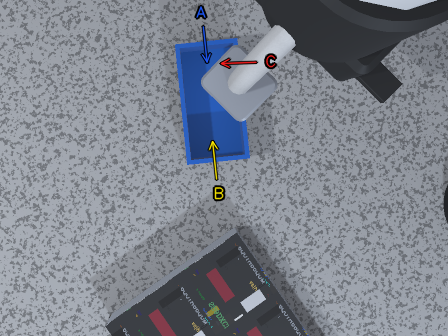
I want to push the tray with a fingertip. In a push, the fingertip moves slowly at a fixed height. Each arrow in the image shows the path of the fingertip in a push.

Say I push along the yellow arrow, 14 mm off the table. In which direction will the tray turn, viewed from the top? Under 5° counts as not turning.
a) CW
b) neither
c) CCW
b
